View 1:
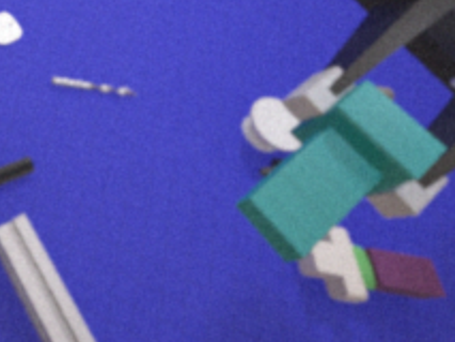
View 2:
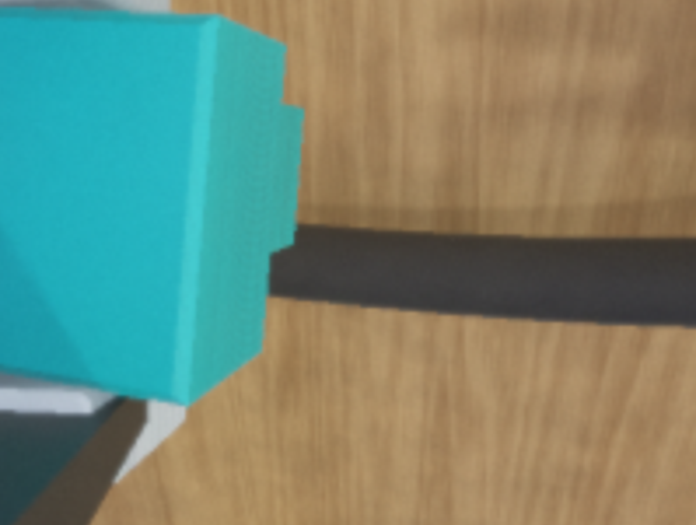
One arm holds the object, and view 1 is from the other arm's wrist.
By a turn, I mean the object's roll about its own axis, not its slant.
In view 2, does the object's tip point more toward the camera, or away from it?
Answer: Away
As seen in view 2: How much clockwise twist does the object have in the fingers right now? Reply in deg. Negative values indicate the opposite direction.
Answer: +7
